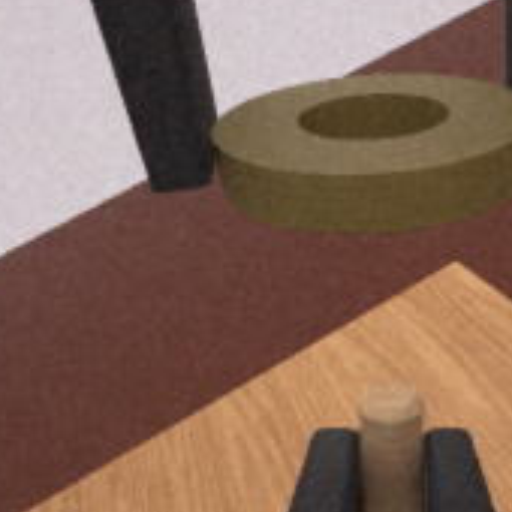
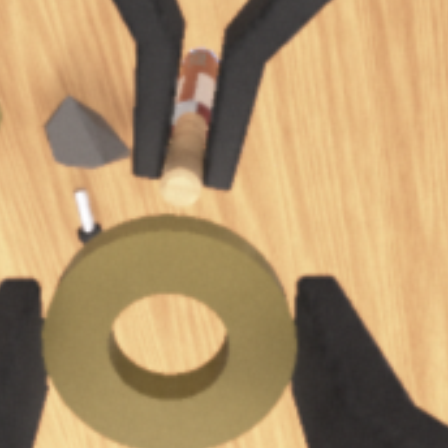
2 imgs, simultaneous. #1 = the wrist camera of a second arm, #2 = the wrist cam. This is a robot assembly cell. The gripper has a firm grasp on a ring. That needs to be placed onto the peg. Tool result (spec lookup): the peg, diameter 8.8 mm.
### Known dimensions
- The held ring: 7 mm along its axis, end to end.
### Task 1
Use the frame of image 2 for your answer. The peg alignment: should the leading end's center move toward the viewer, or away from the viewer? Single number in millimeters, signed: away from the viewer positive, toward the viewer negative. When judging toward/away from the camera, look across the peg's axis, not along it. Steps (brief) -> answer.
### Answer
Image 2: leading end at (169, 324), peg at (179, 190)
Image 1: leading end at (376, 167), peg at (391, 394)
Let g be the gap along the axis, d the offset away from image 2's camera, and s the offset to the right in image 2
s ≈ 2.0 mm
In image 2 it looks 23.3 mm out along the axis: 0.39 g + 0.92 d - 0.02 s = 23.3
In image 1 it looks 30.4 mm out along the axis: 0.81 g + 0.58 d = 30.4
Solving: g = 27.8 mm, d = 13.6 mm
So: -13.6
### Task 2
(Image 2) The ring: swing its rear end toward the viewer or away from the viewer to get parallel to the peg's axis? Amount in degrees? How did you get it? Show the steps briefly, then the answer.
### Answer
Leading end at (169, 324)
10 mm back along its center line: (168, 358)
If it were straight, that would be at (164, 360)
The difference has a component of 2.7 px toward the viewer
At about 5.25 px/mm, that's 2.7 / 5.25 = 0.5 mm
Its rear end leans asin(0.5 / 10) = 3° that way, so its leading end points away from the viewer
So: Away, 3 deg
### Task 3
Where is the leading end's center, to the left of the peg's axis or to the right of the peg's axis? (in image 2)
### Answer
Right
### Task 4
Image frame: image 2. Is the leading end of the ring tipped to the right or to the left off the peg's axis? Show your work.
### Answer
Leading end at (169, 324)
10 mm back along its center line: (168, 358)
If it were straight, that would be at (164, 360)
The difference has a component of 3.3 px to the right
At about 6.26 px/mm, that's 3.3 / 6.26 = 0.5 mm
Its rear end leans asin(0.5 / 10) = 3° that way, so its leading end points to the left
So: Left
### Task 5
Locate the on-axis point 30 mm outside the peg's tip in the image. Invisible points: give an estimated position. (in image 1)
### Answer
(391, 183)
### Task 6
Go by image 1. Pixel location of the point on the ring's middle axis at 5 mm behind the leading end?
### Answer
(374, 131)
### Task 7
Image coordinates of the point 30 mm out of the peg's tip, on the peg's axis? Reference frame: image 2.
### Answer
(167, 260)
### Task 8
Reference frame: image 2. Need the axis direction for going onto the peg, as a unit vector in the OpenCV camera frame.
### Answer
[0.09, -0.31, 0.95]
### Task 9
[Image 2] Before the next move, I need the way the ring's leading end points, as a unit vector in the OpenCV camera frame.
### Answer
[0.03, -0.27, 0.96]
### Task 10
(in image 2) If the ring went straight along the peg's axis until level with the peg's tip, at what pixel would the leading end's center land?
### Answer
(179, 250)
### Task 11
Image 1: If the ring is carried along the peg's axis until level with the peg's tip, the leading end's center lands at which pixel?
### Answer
(378, 341)
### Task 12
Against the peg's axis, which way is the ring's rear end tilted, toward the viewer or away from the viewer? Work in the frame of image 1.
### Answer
Toward
